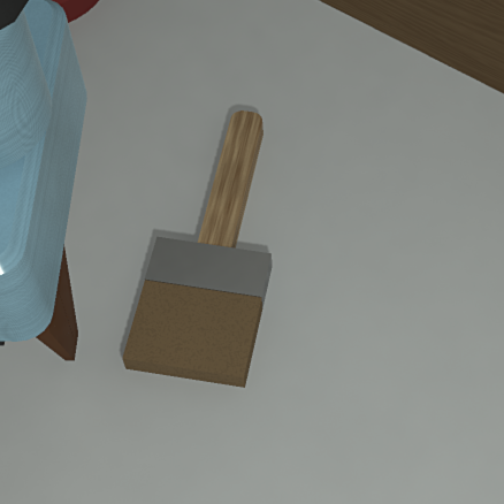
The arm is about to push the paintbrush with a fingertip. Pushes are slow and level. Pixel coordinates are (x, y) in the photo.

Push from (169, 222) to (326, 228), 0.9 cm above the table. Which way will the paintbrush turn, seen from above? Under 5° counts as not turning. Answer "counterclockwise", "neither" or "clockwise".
clockwise
